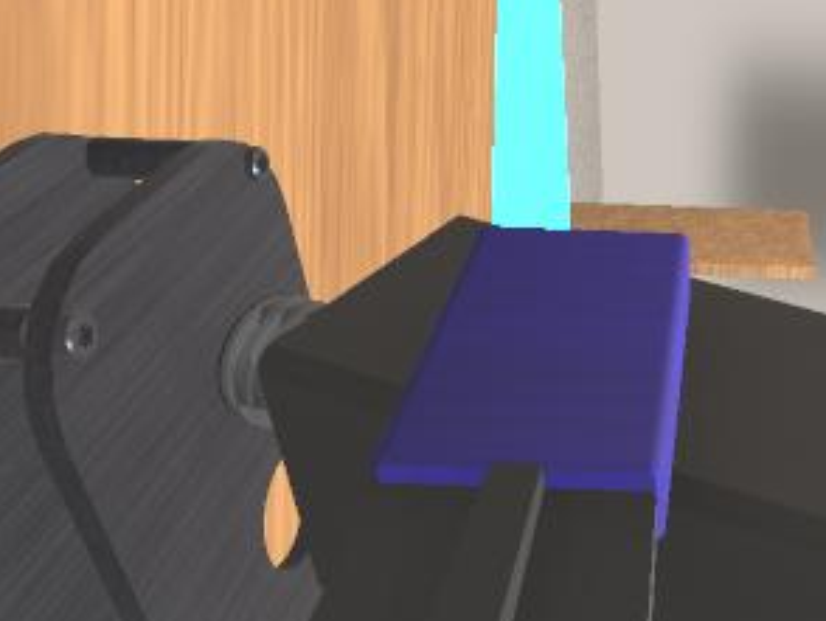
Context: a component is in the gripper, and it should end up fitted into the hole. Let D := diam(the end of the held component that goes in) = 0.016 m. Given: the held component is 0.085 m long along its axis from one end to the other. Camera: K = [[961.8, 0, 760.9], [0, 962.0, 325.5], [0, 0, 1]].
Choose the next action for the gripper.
Tilt the component's back end 14° up in the image and 16° away from the camera, pivoting on its tip. Move the component 19 mm down in the image and 21 mm away from the camera. Then slide it straight in.
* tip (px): (269, 356)
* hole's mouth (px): (294, 508)
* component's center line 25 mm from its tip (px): (449, 413)
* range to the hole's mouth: 14.7 cm
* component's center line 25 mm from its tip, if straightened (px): (483, 363)
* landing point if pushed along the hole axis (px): (230, 354)
